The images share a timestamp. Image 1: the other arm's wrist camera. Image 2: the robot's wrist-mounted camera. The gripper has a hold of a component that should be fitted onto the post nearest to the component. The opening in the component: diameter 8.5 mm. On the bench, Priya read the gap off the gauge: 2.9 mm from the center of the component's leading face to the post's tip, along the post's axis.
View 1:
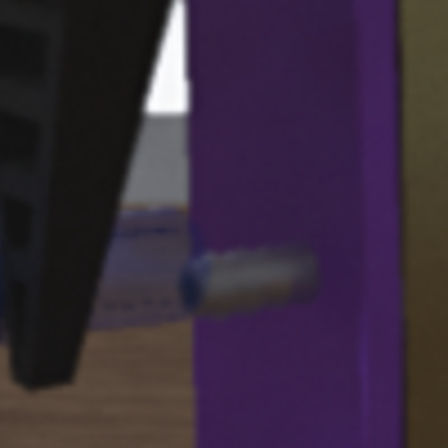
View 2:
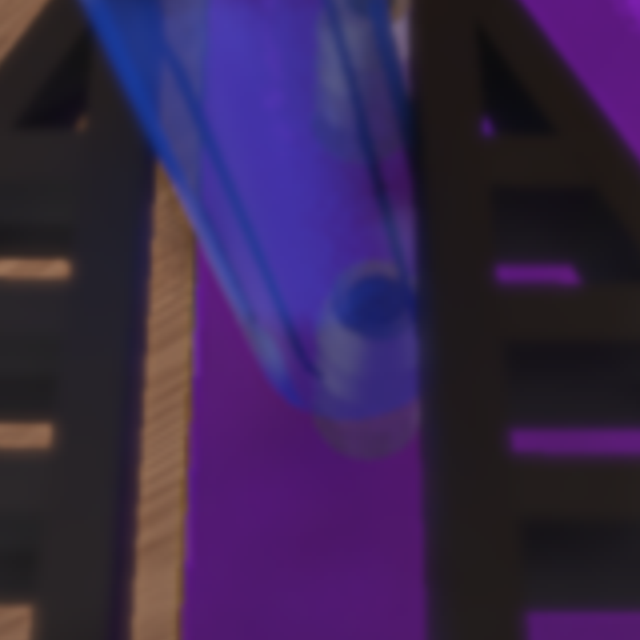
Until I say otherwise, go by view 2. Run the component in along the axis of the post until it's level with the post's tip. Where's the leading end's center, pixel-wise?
x=353, y=349

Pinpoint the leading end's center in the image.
x=355, y=326

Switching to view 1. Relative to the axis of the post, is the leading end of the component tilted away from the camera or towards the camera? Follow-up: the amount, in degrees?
12.2° away

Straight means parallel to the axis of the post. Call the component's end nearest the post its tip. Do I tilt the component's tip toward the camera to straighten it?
Yes.

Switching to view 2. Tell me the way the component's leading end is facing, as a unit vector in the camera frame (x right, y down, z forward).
[0.19, 0.47, 0.86]

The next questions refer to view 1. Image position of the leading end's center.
x=174, y=264

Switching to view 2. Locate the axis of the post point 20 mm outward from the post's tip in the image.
x=394, y=116

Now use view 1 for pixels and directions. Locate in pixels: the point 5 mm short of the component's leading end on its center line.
x=141, y=267

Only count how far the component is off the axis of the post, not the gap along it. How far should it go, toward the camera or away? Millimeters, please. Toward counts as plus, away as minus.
-2.7 mm

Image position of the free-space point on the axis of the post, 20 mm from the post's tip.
x=39, y=316

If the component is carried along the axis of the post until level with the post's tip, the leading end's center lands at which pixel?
x=196, y=261

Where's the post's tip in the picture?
x=190, y=290

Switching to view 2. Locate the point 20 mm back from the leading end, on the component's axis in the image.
x=301, y=172

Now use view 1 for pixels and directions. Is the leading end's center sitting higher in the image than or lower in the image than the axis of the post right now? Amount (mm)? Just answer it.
3.4 mm higher

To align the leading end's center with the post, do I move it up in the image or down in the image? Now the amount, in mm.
3.4 mm down

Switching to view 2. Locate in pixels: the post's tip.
x=377, y=299
